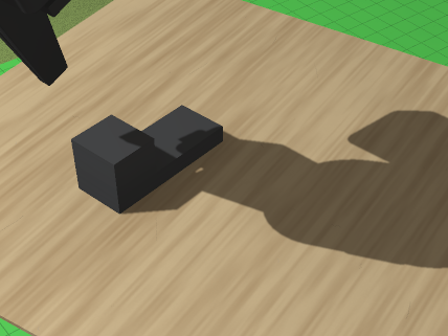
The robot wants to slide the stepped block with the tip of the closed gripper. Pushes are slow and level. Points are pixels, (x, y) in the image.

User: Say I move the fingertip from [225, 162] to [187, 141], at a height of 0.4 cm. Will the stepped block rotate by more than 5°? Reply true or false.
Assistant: true
